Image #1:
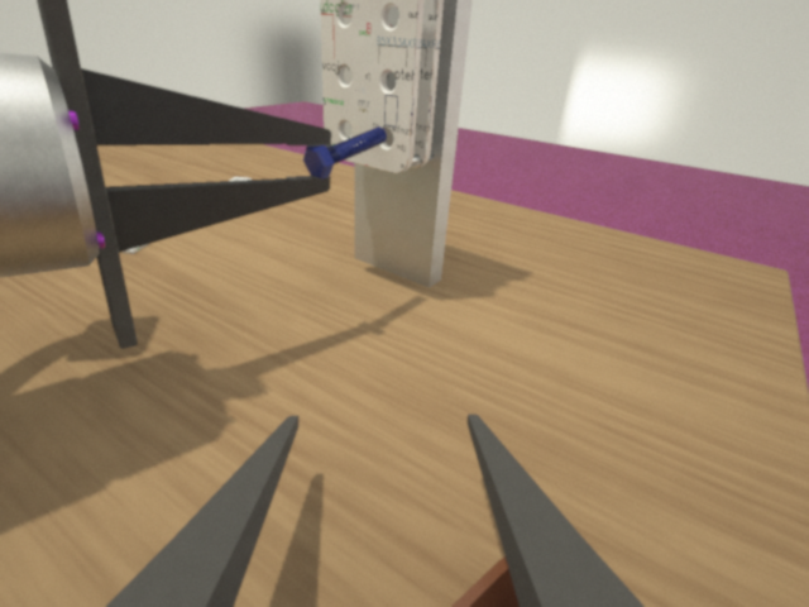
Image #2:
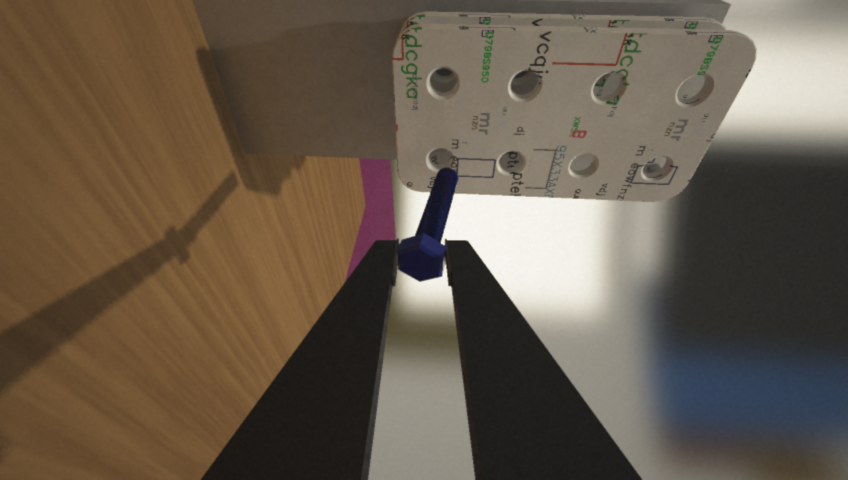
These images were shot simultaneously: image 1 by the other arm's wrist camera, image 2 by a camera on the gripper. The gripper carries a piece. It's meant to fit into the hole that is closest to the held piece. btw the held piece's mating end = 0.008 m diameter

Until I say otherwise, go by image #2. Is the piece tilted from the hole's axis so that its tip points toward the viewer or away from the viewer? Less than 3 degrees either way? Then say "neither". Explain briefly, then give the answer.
If it were straight, the piece would be seen about 33° from end-on
It's seen about 33° from end-on
Its back end leans 33 - 33 = 0°
Final answer: neither

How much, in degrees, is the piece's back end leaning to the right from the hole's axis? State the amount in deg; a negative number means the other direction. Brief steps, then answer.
Tip at (447,176)
30 mm back along its center line: (430,230)
If it were straight, that would be at (445,232)
The difference has a component of 14.8 px to the left
At about 3.38 px/mm, that's 14.8 / 3.38 = 4.4 mm
Its back end leans asin(4.4 / 30) = 8° that way, so its tip points to the right
Final answer: -8

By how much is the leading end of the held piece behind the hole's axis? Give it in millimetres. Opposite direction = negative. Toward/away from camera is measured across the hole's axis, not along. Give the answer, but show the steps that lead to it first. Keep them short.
Image #2: tip at (447,176), hole at (440,160)
Image #1: tip at (381,134), hole at (385,138)
Let g be the gap along the axis, d the offset away from image #2's camera, and s the offset to the right in image #2
s ≈ 3.0 mm
In image #2 it looks 5.4 mm out along the axis: 0.51 g + 0.86 d - 0.02 s = 5.4
In image #1 it looks 1.9 mm out along the axis: 0.63 g - 0.74 d - 0.23 s = 1.9
Solving: g = 6.8 mm, d = 2.3 mm
Final answer: 2.3

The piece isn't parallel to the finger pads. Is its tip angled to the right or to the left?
right
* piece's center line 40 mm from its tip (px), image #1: (321,159)
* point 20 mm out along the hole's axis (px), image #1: (359,143)
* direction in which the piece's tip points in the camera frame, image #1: [0.60, -0.50, 0.62]
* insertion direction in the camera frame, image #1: [0.60, -0.39, 0.70]
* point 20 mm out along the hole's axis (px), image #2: (437,192)
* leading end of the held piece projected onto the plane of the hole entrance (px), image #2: (447,166)
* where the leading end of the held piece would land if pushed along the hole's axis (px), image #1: (389,133)

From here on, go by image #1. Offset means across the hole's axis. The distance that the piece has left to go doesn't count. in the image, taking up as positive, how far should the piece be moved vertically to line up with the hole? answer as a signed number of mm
-2.1 mm

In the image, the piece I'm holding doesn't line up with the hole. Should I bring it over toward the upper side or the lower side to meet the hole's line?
lower
